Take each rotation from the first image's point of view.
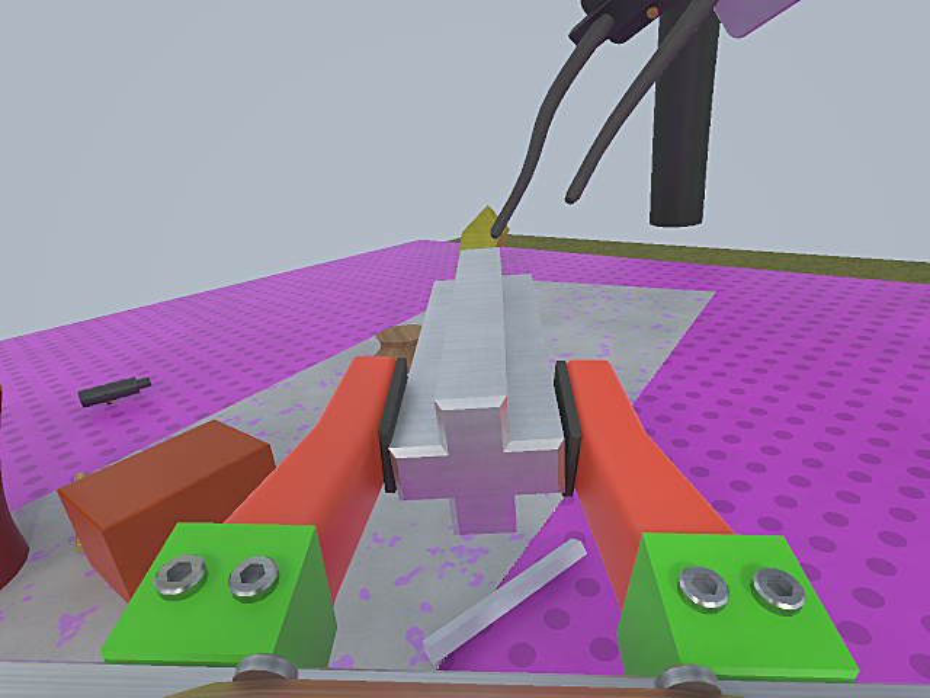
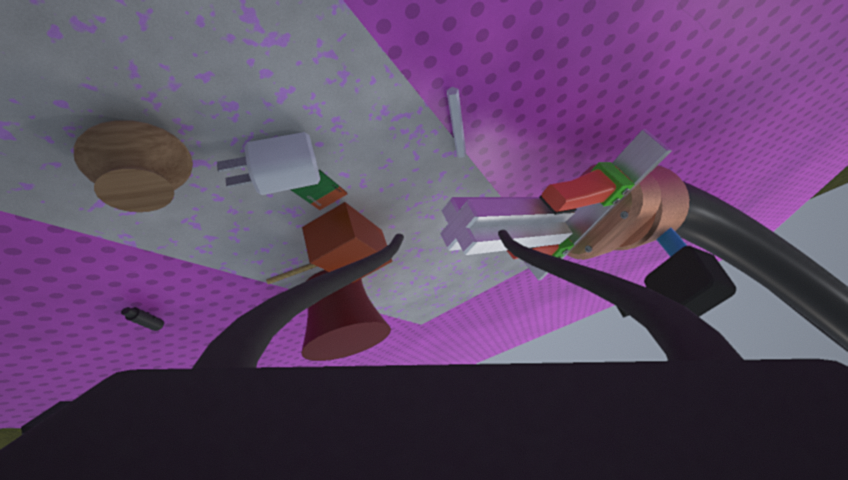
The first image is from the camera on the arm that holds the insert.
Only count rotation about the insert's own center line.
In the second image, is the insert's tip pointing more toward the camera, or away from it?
Toward

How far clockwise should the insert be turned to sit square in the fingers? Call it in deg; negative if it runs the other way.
6
